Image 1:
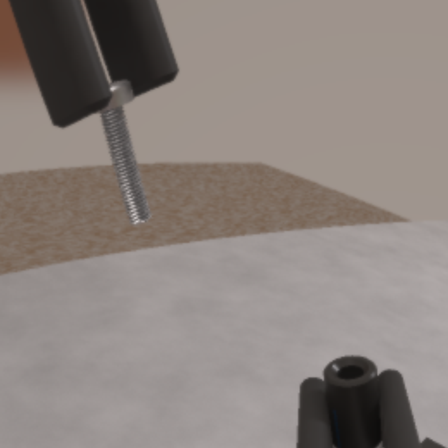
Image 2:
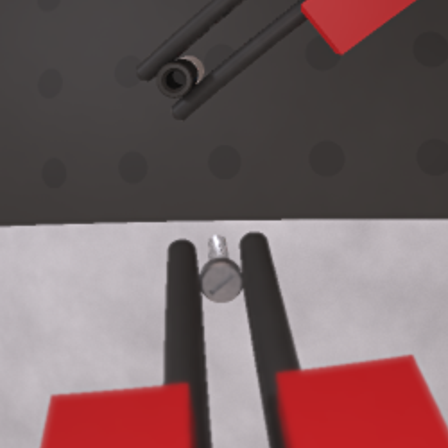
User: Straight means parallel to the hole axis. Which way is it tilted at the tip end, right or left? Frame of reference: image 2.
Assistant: left

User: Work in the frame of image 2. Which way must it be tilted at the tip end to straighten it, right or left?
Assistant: right

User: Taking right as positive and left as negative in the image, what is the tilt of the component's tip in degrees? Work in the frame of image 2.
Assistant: -5.6°

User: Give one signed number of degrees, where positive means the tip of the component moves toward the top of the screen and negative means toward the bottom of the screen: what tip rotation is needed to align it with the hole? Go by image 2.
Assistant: 3.0

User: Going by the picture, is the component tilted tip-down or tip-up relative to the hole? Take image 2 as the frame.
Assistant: tip-down

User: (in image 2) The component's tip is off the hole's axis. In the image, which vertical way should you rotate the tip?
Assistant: Up

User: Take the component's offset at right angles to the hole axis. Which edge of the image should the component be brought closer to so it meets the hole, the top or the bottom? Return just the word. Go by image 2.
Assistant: top

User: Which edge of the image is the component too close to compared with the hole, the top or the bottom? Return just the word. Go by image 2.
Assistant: bottom

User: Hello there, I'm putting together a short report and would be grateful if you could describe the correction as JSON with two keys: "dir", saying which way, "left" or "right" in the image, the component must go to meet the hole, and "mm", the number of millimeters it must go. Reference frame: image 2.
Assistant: {"dir": "left", "mm": 11}

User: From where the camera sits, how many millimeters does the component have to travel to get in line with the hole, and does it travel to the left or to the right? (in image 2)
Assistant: 11 mm, to the left
